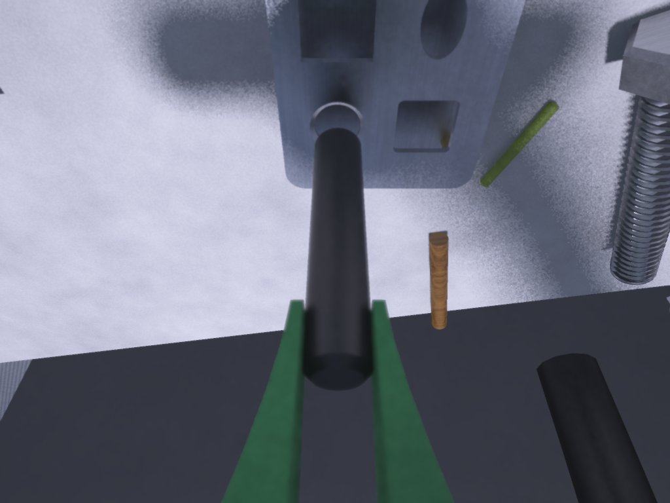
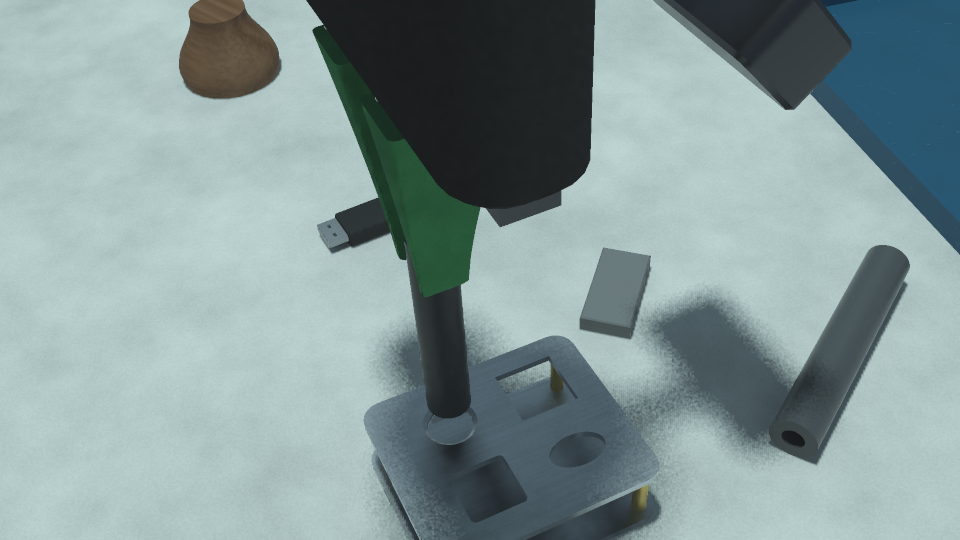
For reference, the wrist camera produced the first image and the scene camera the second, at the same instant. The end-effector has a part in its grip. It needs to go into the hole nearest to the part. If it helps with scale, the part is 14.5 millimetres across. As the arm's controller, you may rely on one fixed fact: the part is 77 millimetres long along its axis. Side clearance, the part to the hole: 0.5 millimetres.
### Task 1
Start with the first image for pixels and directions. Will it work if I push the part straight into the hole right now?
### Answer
Yes. It's lined up and straight, so push it straight in.

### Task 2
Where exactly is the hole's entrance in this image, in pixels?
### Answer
[337, 127]

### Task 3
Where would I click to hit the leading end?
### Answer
[337, 144]

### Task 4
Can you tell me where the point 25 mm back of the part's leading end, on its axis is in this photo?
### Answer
[337, 198]

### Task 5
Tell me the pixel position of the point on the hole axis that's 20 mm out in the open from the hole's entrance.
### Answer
[337, 165]

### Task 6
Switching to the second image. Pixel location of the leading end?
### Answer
[449, 404]

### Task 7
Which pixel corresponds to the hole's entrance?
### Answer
[450, 422]

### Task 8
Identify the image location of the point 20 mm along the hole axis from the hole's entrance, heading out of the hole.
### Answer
[446, 384]

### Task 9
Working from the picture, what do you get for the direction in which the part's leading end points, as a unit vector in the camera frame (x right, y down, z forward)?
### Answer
[0.05, 0.71, 0.70]

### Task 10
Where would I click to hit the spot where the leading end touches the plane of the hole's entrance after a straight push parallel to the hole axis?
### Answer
[451, 422]

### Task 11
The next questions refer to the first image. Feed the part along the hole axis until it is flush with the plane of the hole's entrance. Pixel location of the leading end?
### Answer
[338, 127]

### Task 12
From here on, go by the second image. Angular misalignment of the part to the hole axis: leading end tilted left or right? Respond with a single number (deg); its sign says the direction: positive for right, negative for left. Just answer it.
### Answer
0
